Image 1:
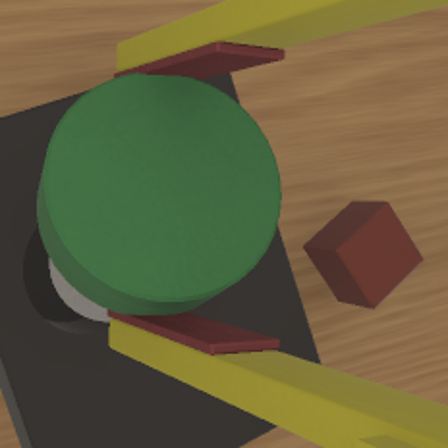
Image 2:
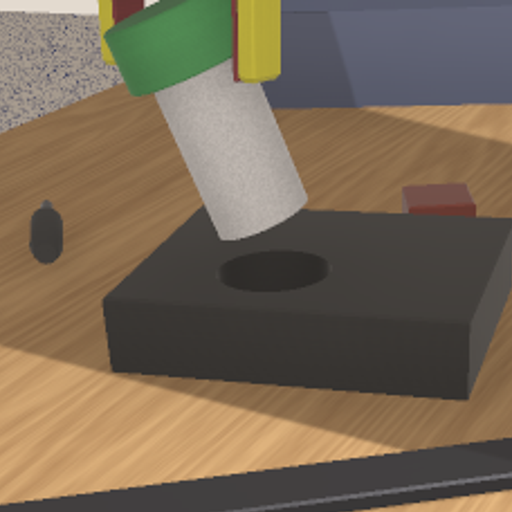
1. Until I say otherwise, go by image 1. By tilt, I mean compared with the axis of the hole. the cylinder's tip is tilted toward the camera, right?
no

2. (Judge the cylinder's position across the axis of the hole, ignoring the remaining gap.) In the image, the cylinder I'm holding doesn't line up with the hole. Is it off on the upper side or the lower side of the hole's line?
upper

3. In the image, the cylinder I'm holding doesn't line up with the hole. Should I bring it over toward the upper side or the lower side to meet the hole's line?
lower

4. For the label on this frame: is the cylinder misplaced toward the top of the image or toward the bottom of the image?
Top

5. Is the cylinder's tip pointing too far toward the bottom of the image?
Yes

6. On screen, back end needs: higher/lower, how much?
Lower, 14°

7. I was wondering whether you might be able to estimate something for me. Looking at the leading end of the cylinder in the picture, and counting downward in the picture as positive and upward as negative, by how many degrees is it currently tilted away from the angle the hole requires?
+14°

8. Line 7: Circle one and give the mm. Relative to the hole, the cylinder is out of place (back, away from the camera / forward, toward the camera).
Forward, toward the camera, 0.7 mm
